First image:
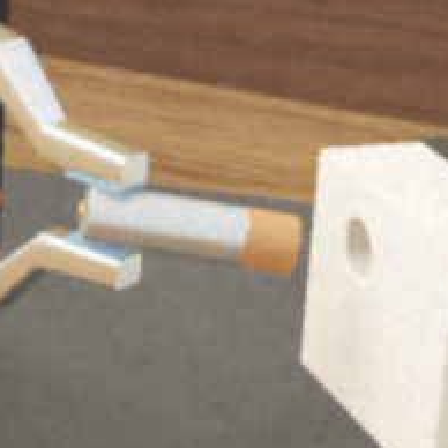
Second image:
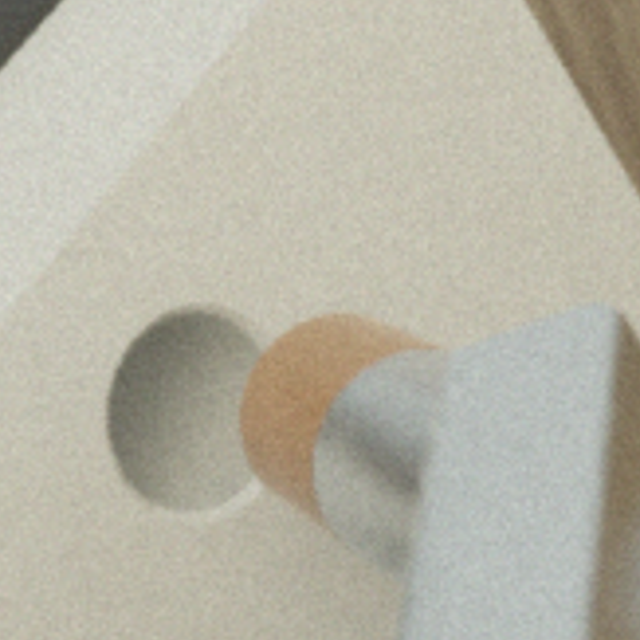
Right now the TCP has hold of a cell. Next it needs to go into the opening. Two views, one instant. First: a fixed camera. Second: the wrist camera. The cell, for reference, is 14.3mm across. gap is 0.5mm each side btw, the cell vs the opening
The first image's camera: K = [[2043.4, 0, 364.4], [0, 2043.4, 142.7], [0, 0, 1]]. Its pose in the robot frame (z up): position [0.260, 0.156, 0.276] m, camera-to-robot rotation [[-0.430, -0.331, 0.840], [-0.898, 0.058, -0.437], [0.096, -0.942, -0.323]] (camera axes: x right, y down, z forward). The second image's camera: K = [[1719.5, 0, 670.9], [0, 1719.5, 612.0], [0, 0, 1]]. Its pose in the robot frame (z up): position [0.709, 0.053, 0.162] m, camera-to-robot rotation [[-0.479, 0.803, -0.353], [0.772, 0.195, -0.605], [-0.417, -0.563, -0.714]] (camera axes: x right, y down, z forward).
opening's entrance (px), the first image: [357, 249]
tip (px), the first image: [292, 246]
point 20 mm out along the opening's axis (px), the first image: [281, 256]
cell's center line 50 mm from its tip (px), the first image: [85, 211]
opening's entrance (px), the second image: [202, 415]
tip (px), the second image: [337, 414]
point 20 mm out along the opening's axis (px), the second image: [377, 451]
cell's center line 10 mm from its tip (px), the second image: [399, 449]
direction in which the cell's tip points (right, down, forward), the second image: [-0.55, -0.31, 0.78]
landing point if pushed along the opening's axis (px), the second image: [184, 385]
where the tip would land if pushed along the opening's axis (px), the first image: [359, 240]
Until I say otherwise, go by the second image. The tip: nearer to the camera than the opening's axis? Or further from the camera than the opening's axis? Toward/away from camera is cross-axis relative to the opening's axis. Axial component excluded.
nearer
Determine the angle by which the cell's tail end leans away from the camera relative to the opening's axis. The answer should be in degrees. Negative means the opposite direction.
-15
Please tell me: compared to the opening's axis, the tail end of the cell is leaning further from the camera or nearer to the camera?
nearer
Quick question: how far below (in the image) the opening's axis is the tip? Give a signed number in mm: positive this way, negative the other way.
-1.9
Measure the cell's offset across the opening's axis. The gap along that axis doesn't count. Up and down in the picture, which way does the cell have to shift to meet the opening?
Down
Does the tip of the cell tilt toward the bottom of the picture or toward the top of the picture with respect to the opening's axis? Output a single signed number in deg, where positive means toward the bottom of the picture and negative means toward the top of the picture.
-8
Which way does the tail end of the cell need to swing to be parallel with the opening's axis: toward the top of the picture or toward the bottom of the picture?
up
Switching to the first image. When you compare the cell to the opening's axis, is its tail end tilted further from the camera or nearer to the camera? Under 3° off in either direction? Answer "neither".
further
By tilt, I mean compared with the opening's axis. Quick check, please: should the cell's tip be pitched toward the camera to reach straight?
No
